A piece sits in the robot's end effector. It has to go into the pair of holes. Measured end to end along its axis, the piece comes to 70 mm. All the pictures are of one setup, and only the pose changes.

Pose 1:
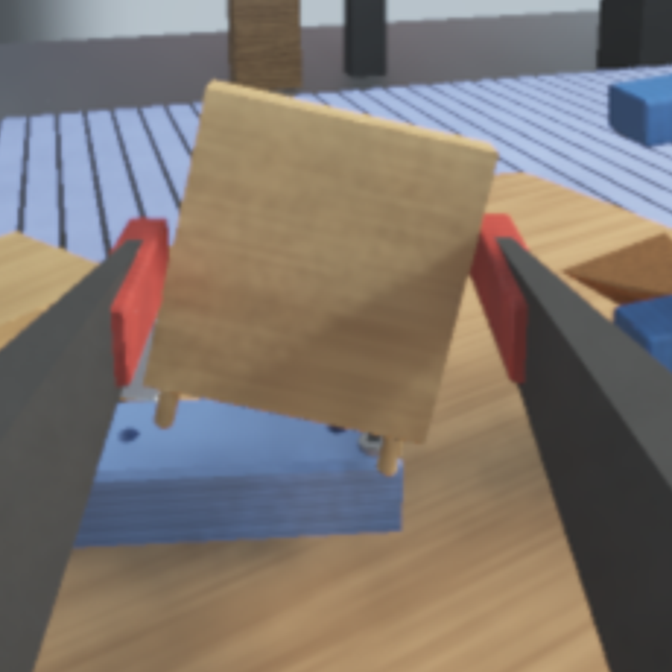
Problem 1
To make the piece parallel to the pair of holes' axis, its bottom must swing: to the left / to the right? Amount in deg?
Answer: 13.9 degrees right
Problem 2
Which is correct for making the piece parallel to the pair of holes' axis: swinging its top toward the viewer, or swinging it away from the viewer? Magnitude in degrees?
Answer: 3.9 degrees toward
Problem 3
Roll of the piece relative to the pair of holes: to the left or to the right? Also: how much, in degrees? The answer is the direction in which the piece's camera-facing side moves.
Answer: 3.0 degrees left
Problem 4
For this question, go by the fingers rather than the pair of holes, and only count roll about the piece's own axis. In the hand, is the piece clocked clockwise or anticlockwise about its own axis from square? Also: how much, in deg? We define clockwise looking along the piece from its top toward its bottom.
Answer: 0.6 degrees anticlockwise
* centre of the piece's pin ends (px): (274, 448)
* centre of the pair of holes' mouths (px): (233, 430)
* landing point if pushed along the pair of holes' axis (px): (275, 476)
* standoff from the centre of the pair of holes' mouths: 6 mm

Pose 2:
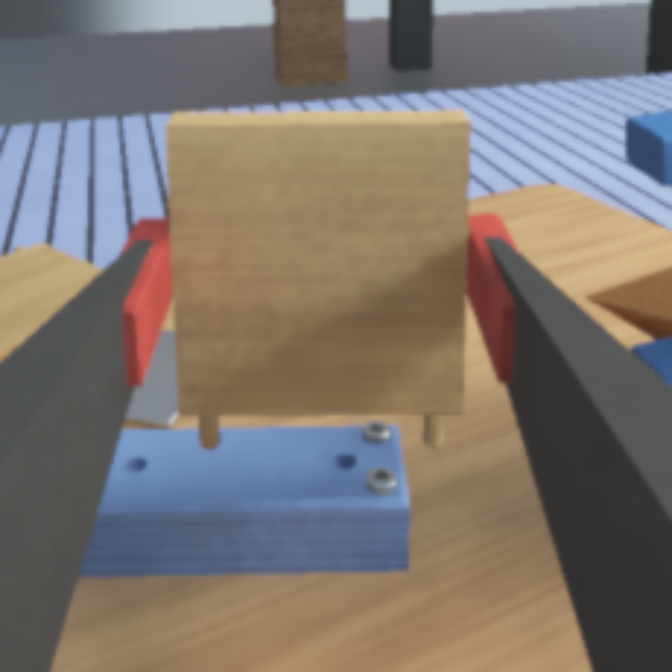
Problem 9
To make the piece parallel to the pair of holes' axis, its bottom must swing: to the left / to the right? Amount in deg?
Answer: 0.5 degrees right
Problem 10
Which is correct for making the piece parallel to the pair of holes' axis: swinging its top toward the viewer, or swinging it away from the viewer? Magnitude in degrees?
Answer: 0.5 degrees toward
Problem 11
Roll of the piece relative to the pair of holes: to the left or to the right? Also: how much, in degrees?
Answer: 0.0 degrees
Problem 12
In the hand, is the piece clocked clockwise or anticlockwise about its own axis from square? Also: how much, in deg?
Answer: 0.0 degrees
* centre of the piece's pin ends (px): (321, 444)
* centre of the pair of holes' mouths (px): (240, 463)
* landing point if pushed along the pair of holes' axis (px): (322, 490)
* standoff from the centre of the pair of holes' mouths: 11 mm

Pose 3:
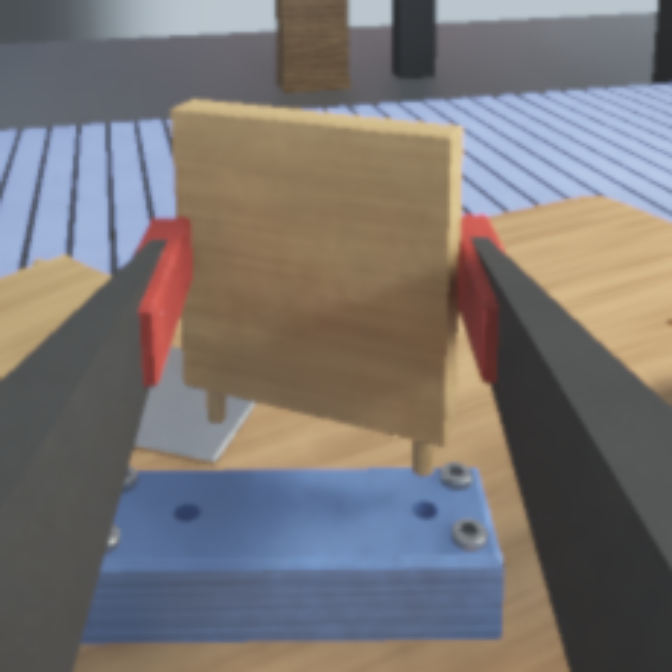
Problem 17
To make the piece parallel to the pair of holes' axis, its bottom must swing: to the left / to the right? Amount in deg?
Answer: 0.0 degrees
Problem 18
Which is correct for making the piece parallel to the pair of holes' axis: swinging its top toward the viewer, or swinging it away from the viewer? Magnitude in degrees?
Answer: 0.0 degrees
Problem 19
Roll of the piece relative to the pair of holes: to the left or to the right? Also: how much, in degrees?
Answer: 22.9 degrees left
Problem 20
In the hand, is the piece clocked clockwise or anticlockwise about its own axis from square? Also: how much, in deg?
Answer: 22.9 degrees clockwise
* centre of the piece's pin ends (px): (314, 444)
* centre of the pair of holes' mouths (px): (306, 511)
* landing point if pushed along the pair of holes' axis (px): (315, 468)
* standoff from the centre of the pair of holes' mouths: 6 mm

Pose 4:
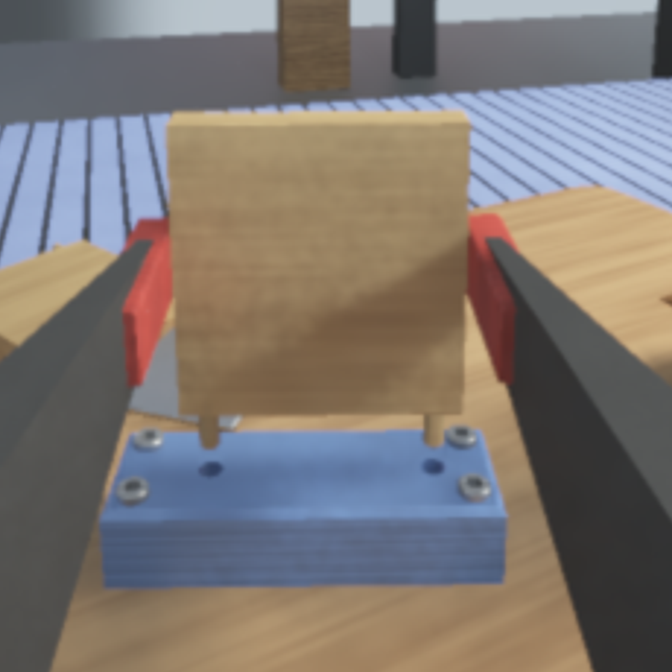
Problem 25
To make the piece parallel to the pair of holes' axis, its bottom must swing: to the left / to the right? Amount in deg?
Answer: 0.0 degrees
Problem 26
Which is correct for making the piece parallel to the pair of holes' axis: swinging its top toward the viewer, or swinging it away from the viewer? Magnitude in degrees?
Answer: 0.0 degrees
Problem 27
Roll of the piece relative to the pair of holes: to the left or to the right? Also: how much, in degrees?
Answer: 0.0 degrees
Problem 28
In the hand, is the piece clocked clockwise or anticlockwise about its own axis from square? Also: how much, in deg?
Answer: 0.0 degrees
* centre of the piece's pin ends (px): (321, 444)
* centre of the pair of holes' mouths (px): (321, 467)
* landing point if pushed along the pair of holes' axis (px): (321, 467)
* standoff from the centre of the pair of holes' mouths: 5 mm

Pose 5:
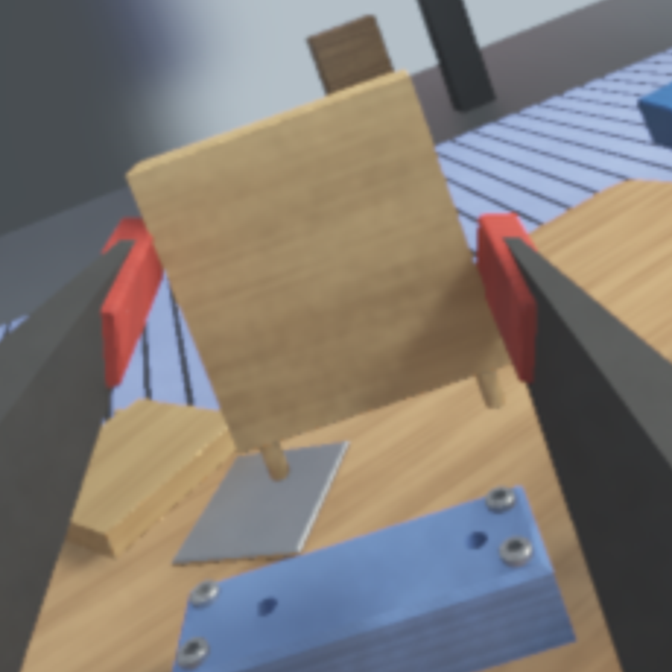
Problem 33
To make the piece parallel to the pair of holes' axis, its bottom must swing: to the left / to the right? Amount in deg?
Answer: 0.3 degrees left
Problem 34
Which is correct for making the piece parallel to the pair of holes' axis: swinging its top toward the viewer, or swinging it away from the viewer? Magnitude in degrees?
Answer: 0.2 degrees toward
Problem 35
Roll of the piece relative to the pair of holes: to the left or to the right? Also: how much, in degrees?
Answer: 0.0 degrees
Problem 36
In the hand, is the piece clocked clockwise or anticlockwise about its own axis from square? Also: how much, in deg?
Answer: 0.8 degrees clockwise
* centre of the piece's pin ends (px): (388, 441)
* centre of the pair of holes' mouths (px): (370, 574)
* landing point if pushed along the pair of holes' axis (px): (430, 555)
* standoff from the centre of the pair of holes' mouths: 27 mm

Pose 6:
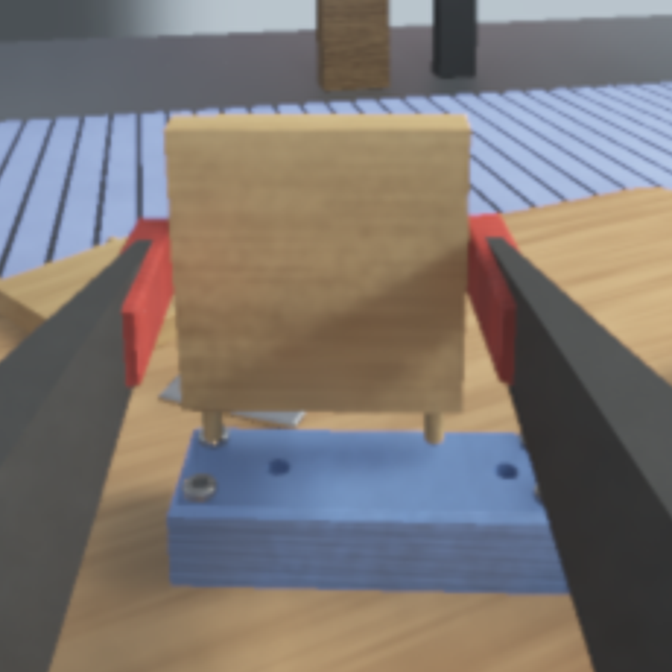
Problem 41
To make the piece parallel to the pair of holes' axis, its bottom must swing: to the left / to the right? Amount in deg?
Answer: 0.2 degrees left
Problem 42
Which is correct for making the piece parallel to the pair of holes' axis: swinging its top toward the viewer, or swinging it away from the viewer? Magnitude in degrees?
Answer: 3.2 degrees away
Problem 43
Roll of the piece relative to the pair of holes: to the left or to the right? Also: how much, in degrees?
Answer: 0.1 degrees right
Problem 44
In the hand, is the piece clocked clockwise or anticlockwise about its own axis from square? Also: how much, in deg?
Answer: 2.3 degrees clockwise
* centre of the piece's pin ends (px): (322, 438)
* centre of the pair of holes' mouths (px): (391, 469)
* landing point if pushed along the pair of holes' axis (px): (322, 449)
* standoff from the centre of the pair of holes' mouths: 2 mm
